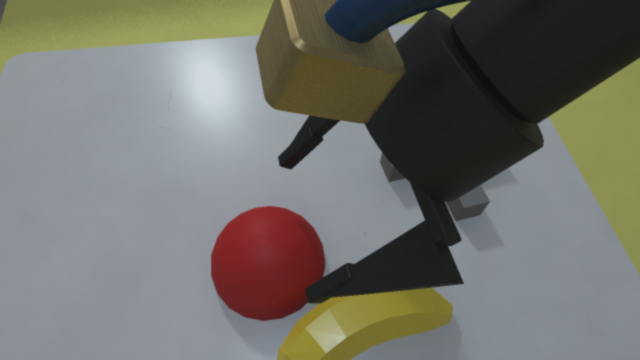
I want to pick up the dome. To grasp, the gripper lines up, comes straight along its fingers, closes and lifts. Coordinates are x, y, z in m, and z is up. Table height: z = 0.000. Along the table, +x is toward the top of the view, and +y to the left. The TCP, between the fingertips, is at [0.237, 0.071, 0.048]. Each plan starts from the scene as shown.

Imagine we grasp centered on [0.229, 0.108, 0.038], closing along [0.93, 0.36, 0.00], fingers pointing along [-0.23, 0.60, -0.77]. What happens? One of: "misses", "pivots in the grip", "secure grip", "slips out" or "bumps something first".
misses

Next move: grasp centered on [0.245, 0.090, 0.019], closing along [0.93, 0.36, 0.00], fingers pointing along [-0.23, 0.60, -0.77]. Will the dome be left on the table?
Yes.
